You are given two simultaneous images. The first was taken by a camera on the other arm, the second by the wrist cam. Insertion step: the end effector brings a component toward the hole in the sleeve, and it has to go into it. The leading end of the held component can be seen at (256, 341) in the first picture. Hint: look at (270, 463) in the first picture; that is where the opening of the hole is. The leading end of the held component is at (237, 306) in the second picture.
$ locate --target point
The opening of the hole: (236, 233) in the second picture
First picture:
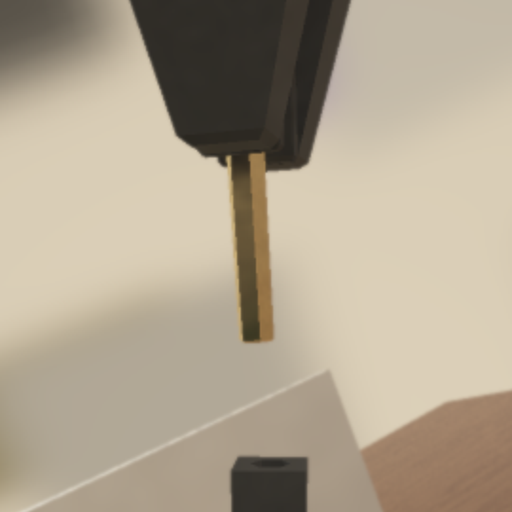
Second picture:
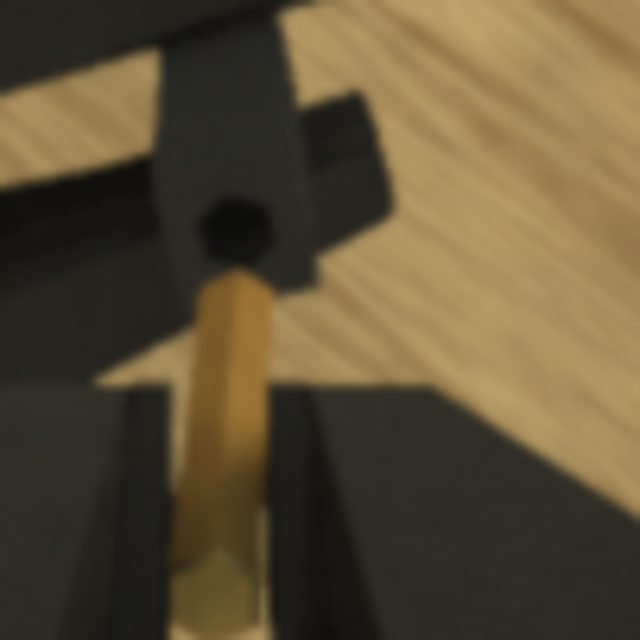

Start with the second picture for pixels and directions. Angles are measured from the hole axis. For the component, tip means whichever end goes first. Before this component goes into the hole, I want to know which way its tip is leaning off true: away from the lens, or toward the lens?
Away from the lens

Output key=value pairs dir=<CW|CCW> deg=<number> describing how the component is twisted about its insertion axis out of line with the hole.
dir=CW deg=14

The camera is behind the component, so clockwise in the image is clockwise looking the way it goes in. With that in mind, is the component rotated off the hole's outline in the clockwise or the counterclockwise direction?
It's rotated off in the clockwise direction.

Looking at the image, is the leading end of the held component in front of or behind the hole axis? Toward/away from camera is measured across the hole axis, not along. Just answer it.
In front

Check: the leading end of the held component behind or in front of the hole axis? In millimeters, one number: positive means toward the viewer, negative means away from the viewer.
1

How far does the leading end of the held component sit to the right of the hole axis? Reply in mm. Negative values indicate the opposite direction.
0

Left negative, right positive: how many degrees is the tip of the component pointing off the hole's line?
2°

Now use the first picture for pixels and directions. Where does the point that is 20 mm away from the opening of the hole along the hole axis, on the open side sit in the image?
(268, 289)

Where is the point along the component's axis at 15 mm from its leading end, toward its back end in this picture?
(248, 198)

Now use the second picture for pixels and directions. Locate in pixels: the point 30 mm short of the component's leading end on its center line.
(214, 581)

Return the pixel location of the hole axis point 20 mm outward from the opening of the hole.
(241, 377)

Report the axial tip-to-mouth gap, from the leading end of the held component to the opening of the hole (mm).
14 mm

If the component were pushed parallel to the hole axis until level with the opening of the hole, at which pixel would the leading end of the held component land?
(233, 210)

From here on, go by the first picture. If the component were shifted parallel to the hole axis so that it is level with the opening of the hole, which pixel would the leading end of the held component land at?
(259, 463)
